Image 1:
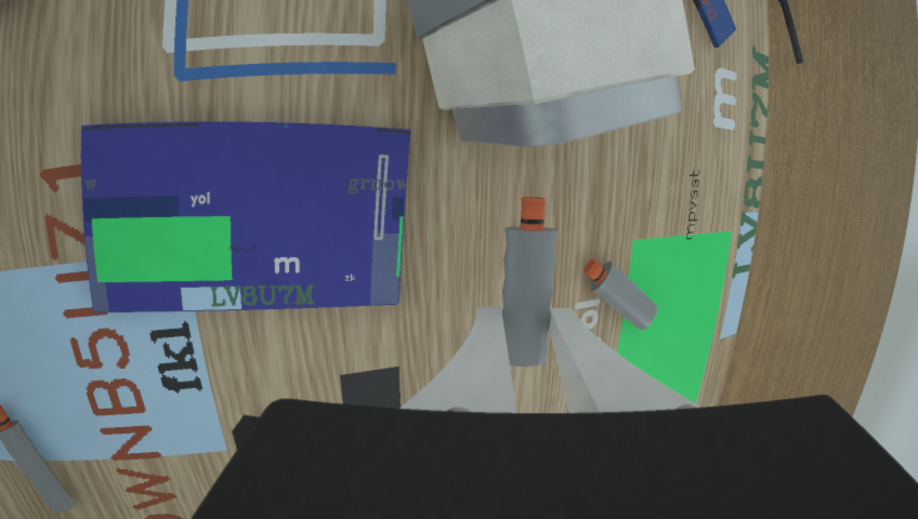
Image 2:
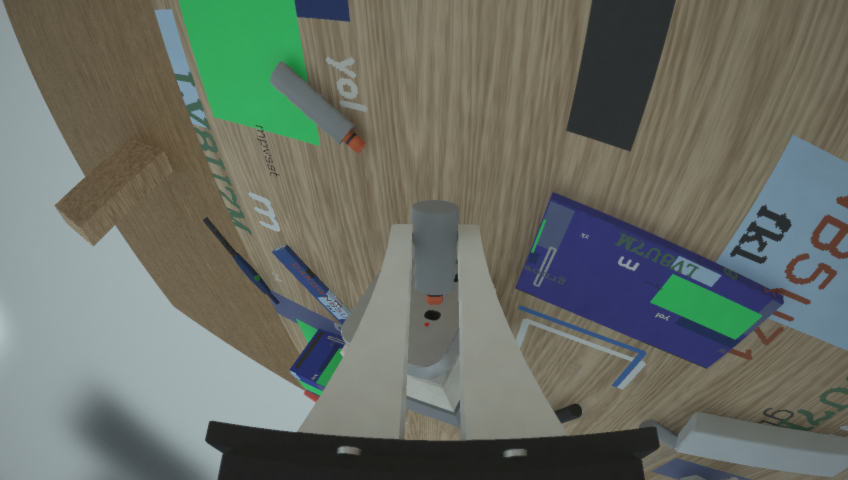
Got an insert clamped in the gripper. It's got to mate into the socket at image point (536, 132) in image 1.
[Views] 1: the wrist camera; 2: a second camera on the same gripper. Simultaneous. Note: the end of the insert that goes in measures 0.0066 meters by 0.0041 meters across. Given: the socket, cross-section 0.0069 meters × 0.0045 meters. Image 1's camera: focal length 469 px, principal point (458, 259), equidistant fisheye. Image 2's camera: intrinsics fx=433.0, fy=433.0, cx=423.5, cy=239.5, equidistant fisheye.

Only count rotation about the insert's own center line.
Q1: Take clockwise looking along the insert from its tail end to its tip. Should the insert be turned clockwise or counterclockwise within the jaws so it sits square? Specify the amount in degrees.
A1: Counterclockwise, 2 degrees
